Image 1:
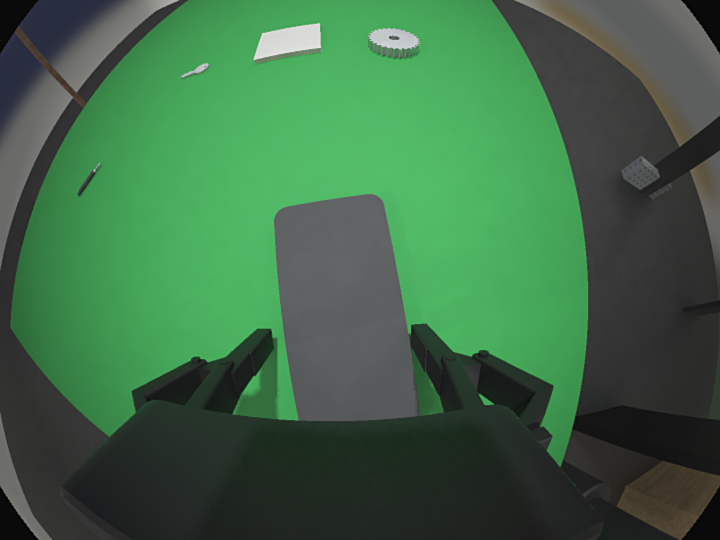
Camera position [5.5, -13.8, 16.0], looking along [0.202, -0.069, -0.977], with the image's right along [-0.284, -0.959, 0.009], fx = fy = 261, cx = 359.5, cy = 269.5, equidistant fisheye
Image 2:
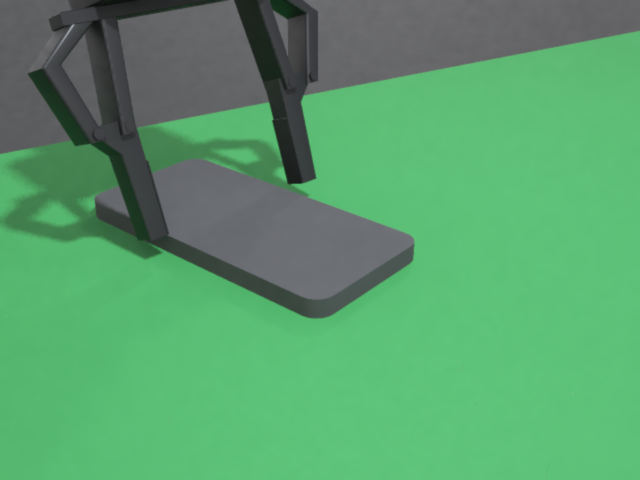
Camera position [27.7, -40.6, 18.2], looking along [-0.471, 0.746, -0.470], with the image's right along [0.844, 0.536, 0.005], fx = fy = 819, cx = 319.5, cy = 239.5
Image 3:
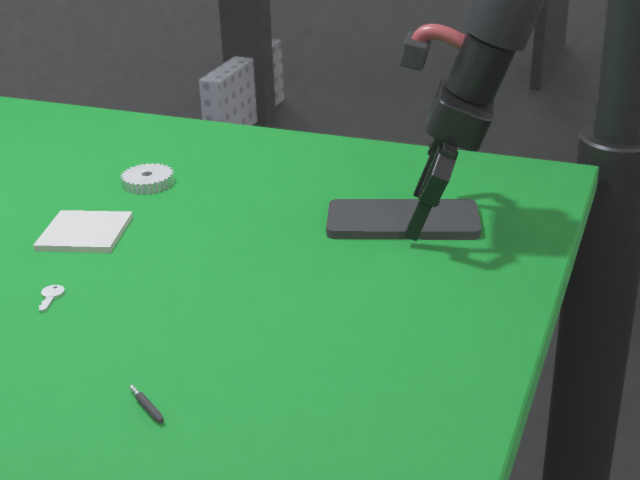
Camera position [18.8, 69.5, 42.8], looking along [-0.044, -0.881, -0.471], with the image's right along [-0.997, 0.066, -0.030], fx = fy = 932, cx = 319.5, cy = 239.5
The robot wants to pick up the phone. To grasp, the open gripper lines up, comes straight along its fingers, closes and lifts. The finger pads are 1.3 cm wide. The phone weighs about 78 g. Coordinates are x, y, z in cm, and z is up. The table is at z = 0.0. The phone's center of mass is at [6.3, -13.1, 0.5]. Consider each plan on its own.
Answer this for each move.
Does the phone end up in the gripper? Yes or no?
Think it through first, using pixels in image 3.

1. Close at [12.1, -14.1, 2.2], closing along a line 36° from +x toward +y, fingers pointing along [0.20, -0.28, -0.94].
Open fingertips: [311, 214] and [373, 190]
Their height above the table: 2.2 cm
Way in: clear.
Between the pads: nothing. They close 1.2 cm short of it.
Answer: No

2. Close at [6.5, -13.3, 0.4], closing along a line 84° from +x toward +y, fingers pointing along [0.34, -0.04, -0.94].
Open fingertips: [401, 237] and [398, 201]
Their height above the table: 0.4 cm
Way in: clear.
The fingers overlap it by 0.8 cm from their tips.
Width at the pads: 7.1 cm
Once gripped, the pads press on it head-on.
Weight: about 78 g
Center of mass: [402, 218]
The pads can hold that.
Answer: Yes
